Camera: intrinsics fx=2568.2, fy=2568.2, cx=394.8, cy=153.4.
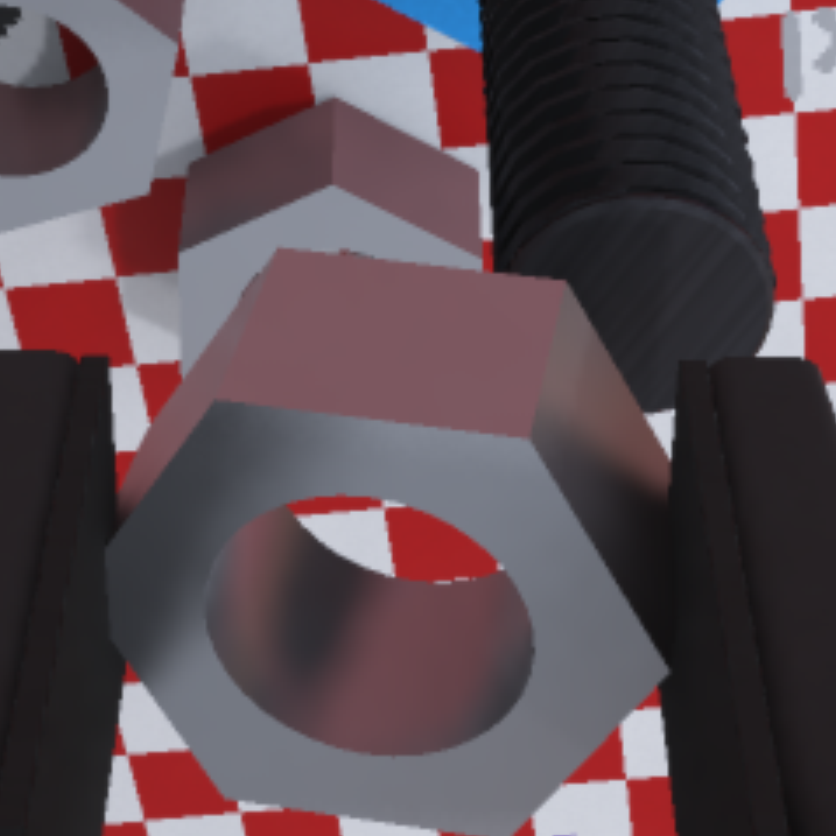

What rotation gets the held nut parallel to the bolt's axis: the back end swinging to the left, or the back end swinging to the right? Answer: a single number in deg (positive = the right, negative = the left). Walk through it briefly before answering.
Leading end at x=416, y=461
10 mm back along its center line: x=381, y=582
If it were straight, that would be at x=418, y=594
The difference has a component of 36.1 px to the left
At about 19.95 px/mm, that's 36.1 / 19.95 = 1.8 mm
Its back end leans asin(1.8 / 10) = 10° that way, so its leading end points to the right
Final answer: 10
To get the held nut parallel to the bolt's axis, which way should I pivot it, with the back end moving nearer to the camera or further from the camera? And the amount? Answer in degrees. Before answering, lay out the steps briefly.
Leading end at x=416, y=461
10 mm back along its center line: x=381, y=582
If it were straight, that would be at x=418, y=594
The difference has a component of 11.4 px nearer to the camera
At about 14.6 px/mm, that's 11.4 / 14.6 = 0.8 mm
Its back end leans asin(0.8 / 10) = 5° that way, so its leading end points further from the camera
Final answer: 5° further
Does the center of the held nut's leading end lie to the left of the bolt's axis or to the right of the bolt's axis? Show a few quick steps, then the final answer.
Leading end at x=416, y=461, bolt at x=637, y=314
Gap along the axis ≈ 8.8 mm
Pushed straight on, it lands at x=415, y=357
Its miss has a component of 224.5 px to the left
Scale that way ≈ 17.94 px/mm
Offset = 224.5 / 17.94 = 12.5 mm
Final answer: left
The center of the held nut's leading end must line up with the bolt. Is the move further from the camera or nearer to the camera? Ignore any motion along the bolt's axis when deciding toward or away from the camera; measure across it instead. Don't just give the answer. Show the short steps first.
Leading end at x=416, y=461, bolt at x=637, y=314
Gap along the axis ≈ 8.8 mm
Pushed straight on, it lands at x=415, y=357
Its miss has a component of 27.9 px further from the camera
Scale that way ≈ 14.04 px/mm
Offset = 27.9 / 14.04 = 2.0 mm
Final answer: nearer
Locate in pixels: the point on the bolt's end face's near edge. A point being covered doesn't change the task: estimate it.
x=632, y=208
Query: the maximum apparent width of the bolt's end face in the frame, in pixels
262
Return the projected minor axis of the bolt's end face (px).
204
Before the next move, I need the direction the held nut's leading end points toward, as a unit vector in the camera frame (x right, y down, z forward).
[0.18, -0.50, 0.84]
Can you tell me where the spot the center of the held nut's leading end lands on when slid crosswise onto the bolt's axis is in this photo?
x=650, y=417
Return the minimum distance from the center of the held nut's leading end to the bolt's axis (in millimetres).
12.7
